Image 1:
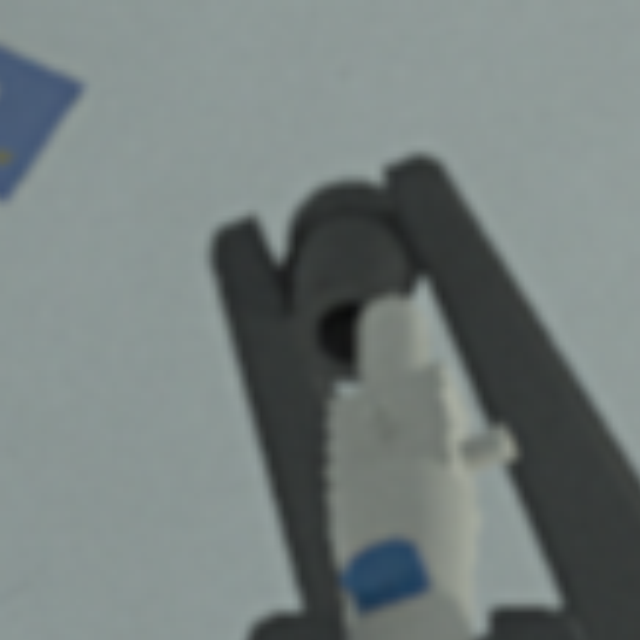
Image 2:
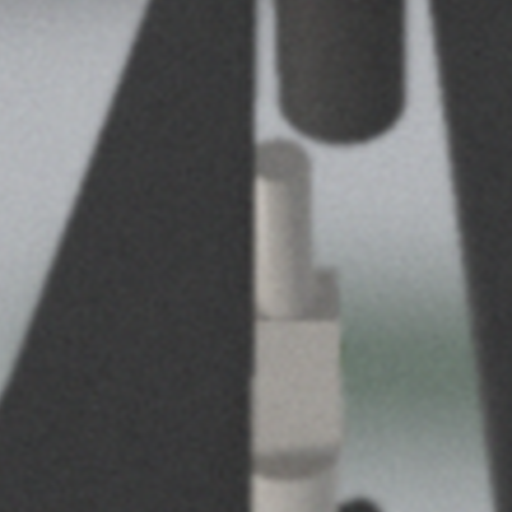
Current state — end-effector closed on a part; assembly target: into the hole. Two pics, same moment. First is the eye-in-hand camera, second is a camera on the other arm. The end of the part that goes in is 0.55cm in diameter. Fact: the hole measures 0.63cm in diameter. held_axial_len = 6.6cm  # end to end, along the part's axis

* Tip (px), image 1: [393, 325]
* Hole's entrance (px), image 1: [349, 333]
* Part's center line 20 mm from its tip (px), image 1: [400, 440]
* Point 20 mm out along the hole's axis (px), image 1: [345, 427]
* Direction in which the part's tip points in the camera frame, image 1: [-0.03, -0.38, 0.92]
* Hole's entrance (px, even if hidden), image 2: [341, 100]
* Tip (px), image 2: [278, 159]
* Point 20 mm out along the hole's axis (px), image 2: [343, 273]
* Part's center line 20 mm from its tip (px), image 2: [284, 334]
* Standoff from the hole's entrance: 9.4 mm
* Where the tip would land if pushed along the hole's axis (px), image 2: [275, 76]
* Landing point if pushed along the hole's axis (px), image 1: [393, 285]
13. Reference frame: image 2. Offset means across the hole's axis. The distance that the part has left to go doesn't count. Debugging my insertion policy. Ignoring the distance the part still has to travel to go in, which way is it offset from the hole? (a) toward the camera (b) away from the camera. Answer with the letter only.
b
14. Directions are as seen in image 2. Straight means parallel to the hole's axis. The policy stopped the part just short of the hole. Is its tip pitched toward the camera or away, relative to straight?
Its tip is pitched away from the camera.
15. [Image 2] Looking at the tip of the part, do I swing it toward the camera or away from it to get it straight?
Toward
